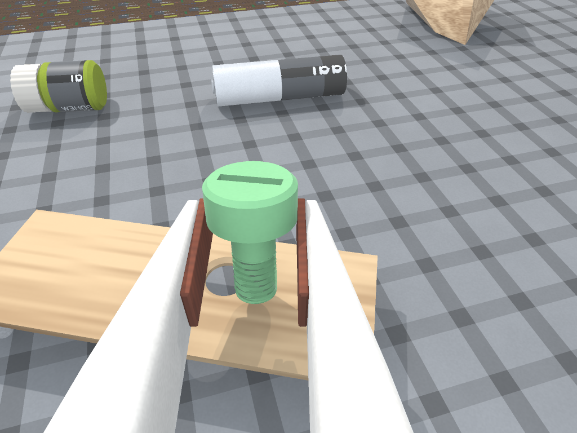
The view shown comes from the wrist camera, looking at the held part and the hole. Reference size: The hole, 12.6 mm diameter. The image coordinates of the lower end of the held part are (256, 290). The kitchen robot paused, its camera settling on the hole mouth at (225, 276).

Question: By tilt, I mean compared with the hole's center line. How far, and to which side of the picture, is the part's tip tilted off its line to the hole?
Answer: 2° to the left
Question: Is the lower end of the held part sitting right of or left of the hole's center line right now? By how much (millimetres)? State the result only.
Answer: Right, 8.4 mm
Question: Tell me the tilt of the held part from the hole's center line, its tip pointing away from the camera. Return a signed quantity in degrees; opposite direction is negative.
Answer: -12
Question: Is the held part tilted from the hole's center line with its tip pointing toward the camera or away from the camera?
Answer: Toward
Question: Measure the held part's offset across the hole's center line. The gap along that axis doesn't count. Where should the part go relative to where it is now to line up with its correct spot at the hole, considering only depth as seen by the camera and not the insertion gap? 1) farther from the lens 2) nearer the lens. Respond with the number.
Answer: 1
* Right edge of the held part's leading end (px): (276, 287)
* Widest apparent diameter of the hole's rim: 42 px
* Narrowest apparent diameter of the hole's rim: 32 px
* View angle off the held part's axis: 48°
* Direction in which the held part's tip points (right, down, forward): [0.00, 0.84, 0.54]
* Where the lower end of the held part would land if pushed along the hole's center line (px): (257, 301)
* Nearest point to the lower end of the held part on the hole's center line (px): (223, 265)
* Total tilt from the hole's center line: 12°
